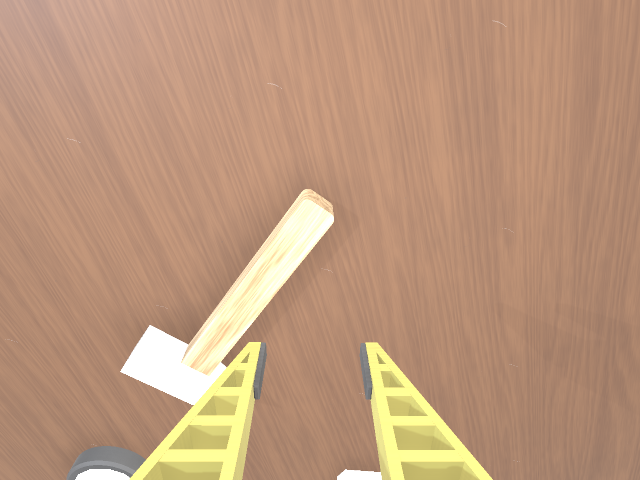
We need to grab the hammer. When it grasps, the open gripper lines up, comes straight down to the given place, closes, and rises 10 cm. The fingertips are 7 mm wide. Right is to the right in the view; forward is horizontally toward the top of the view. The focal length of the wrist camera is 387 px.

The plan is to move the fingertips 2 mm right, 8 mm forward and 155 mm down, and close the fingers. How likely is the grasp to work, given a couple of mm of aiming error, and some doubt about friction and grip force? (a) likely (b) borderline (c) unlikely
c

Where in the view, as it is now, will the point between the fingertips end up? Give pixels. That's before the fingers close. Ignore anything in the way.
(317, 196)

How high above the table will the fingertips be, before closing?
14 mm
